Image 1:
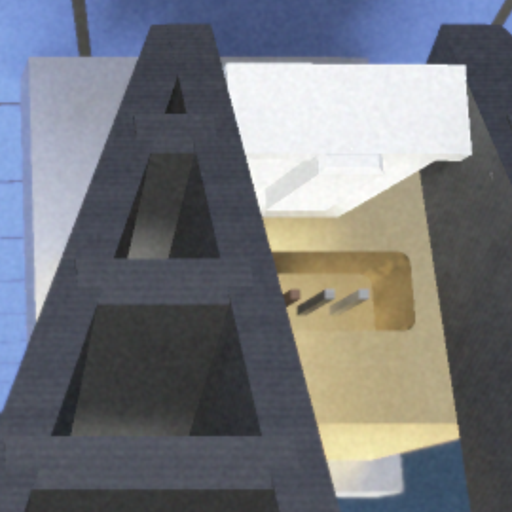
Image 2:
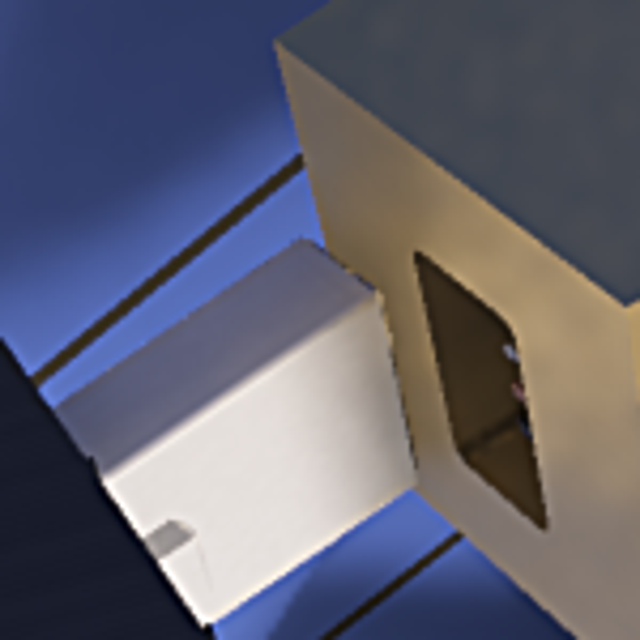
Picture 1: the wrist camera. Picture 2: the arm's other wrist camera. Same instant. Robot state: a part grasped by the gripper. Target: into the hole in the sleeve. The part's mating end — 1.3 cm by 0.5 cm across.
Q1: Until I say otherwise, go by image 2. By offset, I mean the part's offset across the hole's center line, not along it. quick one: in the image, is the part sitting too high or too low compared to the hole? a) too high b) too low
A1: a
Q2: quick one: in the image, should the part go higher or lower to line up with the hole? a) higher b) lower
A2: b
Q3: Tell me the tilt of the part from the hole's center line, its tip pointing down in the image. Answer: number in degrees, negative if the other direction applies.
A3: -1
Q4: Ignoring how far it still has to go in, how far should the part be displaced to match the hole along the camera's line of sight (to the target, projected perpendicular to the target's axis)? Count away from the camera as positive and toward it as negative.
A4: -8.2 mm
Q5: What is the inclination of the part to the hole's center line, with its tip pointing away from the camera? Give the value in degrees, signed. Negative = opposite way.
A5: 2
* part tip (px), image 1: (250, 183)
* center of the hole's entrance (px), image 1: (318, 290)
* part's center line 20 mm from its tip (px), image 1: (328, 124)
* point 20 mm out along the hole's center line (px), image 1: (403, 238)
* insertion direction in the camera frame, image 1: [-0.01, 0.27, 0.96]
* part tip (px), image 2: (365, 359)
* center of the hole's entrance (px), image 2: (482, 395)
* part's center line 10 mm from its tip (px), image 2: (169, 493)
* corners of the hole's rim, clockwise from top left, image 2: (410, 242), (513, 325), (551, 539), (456, 456)
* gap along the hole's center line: 0.3 mm
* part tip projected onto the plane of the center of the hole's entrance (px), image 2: (371, 355)
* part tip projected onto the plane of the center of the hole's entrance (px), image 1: (249, 184)
